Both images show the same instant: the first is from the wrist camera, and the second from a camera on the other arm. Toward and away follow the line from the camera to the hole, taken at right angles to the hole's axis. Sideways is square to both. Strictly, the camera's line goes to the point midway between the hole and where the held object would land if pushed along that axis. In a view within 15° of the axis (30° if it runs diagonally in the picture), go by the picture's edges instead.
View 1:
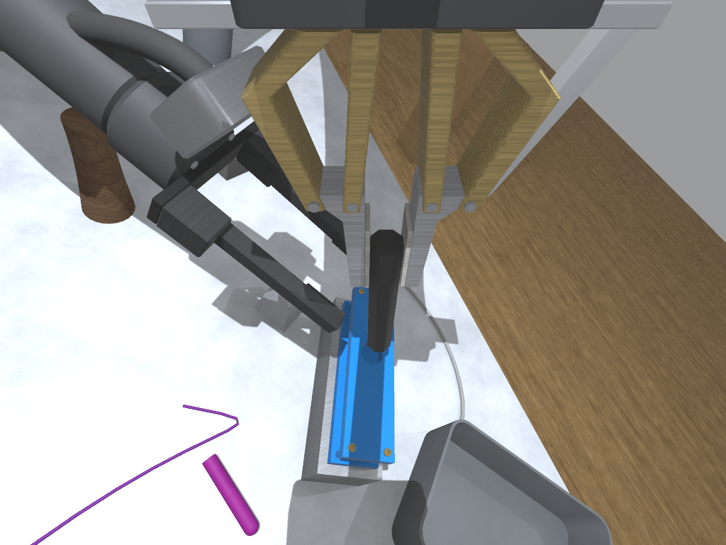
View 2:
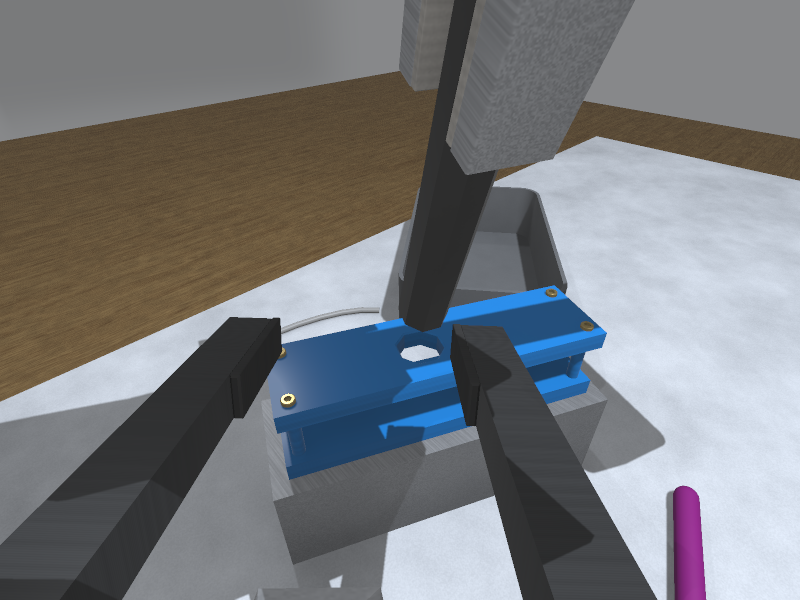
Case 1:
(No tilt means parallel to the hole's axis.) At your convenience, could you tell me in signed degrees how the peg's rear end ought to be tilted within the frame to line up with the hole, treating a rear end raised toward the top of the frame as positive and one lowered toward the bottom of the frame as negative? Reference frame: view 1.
-17°

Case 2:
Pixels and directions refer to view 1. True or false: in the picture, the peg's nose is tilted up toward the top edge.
False

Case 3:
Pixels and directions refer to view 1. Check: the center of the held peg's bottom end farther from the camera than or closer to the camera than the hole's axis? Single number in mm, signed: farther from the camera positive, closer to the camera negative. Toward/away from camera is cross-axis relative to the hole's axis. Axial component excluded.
-1.3

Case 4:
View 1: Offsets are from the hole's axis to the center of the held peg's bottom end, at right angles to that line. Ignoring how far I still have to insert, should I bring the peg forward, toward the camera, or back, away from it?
I should bring it back.

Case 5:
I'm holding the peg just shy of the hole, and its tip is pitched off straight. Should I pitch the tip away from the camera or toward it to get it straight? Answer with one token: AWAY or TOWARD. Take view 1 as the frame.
TOWARD

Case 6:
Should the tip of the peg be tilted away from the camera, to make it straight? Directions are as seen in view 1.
No
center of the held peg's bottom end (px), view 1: x=378, y=341
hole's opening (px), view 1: x=372, y=352
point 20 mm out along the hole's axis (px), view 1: x=382, y=342
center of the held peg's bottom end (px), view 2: x=422, y=310
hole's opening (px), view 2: x=420, y=345
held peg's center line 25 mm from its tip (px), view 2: x=434, y=267
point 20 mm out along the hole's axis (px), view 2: x=421, y=303
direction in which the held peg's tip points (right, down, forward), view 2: [-0.10, 0.55, 0.83]
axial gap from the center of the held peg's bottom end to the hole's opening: 19.0 mm
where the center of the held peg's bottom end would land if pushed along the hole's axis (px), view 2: x=421, y=350
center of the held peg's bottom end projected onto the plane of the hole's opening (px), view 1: x=368, y=351

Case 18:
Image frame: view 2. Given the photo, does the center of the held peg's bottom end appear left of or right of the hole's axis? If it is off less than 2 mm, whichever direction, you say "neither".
neither
